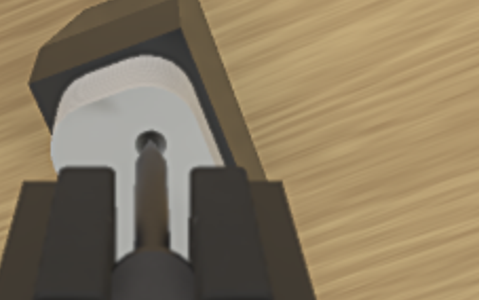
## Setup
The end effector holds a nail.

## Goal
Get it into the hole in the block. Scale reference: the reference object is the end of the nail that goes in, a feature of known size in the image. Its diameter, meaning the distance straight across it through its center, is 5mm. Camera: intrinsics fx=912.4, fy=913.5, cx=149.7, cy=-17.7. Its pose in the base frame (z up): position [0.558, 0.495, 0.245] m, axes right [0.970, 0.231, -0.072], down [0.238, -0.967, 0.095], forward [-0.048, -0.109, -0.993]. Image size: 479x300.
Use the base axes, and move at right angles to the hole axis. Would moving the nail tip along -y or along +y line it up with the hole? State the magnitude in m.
0.0034 m -y
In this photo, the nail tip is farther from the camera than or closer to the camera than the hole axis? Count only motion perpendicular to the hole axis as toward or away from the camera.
closer
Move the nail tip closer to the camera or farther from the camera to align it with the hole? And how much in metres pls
0.0035 m farther
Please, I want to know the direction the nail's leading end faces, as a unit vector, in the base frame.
[-0.13, 0.20, -0.97]
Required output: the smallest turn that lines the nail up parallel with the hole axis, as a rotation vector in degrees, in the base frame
[-2, -1, 0]
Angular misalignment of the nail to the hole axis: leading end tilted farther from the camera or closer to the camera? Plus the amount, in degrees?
2.2 degrees closer
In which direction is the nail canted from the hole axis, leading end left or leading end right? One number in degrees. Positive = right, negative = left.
-0.3
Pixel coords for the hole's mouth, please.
[150, 144]
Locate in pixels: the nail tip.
[150, 142]
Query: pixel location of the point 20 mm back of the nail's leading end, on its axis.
[151, 210]
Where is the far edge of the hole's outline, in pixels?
[150, 159]
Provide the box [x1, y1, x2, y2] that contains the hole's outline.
[134, 130, 166, 159]
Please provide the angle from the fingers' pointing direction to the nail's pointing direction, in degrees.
2.9
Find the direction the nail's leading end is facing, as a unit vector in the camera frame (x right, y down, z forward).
[-0.01, -0.32, 0.95]
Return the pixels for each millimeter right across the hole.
5.9
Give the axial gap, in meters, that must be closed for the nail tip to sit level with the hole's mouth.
0.0062 m
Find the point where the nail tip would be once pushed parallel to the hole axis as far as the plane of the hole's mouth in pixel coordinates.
[150, 125]
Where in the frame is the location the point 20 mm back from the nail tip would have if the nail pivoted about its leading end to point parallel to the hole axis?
[151, 205]
